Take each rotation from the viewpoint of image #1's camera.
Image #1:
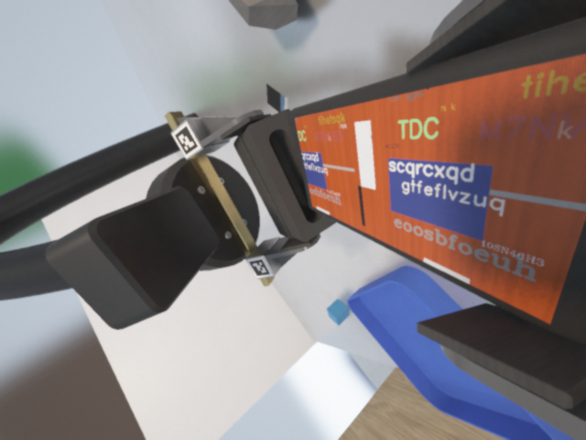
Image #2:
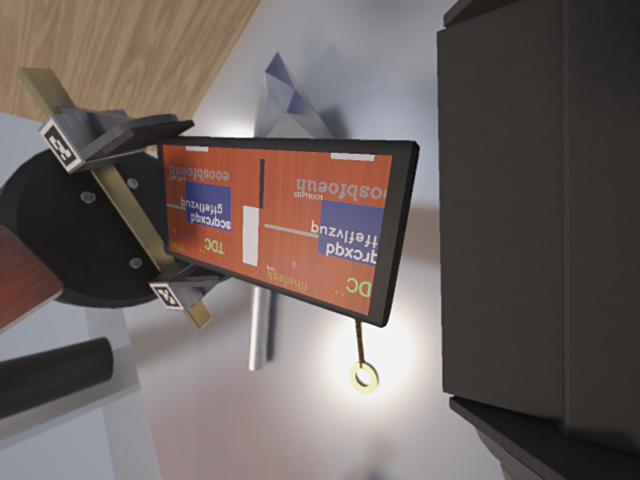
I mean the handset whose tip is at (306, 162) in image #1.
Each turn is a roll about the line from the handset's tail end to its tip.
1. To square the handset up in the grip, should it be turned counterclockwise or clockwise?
clockwise
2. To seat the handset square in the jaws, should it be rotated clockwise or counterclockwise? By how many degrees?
19° clockwise
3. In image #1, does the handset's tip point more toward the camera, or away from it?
away
